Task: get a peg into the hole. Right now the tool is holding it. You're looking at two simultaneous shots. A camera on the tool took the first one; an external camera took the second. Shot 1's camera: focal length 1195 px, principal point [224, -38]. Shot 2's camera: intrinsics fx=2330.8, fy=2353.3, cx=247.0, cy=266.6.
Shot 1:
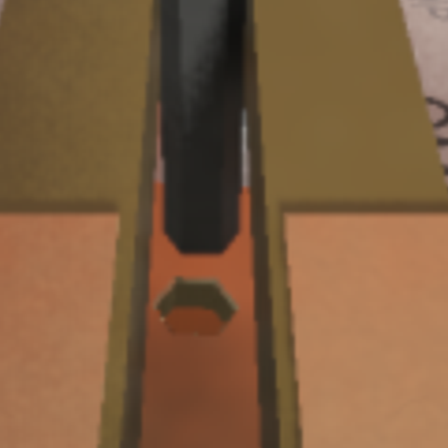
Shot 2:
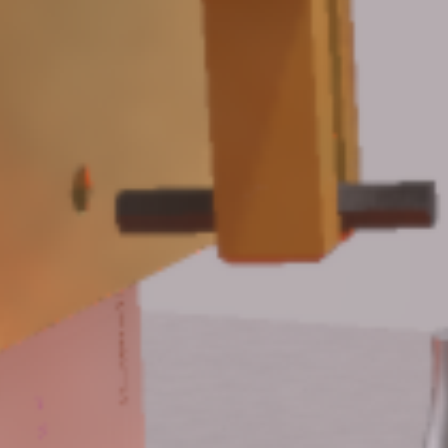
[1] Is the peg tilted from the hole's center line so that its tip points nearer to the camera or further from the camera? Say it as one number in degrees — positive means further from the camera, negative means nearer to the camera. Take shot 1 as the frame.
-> 2

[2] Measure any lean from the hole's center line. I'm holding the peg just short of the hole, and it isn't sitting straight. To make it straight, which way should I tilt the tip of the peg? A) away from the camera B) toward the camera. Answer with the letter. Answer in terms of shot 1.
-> B

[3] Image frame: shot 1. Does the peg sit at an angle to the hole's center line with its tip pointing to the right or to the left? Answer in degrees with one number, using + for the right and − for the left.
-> 4

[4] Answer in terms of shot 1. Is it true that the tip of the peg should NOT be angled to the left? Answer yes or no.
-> no

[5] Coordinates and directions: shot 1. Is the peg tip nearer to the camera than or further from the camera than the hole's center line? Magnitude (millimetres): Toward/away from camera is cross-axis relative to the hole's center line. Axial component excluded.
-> 3.4 mm further

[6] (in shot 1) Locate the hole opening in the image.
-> [195, 305]

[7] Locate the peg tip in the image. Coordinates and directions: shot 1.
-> [201, 232]

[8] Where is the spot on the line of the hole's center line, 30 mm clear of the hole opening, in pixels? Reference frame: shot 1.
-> [219, 64]

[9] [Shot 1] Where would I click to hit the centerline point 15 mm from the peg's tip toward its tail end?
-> [202, 116]

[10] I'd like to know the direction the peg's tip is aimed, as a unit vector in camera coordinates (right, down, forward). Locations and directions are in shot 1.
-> [-0.01, 0.86, 0.51]

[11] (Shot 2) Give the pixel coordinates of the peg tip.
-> [121, 212]

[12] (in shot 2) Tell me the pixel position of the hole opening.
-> [81, 190]

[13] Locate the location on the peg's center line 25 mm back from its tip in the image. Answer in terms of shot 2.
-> [270, 208]

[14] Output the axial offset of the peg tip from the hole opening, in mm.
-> 6.9

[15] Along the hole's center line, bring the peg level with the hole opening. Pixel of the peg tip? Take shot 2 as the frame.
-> [82, 211]

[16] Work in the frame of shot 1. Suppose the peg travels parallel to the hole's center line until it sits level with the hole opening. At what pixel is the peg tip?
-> [196, 281]
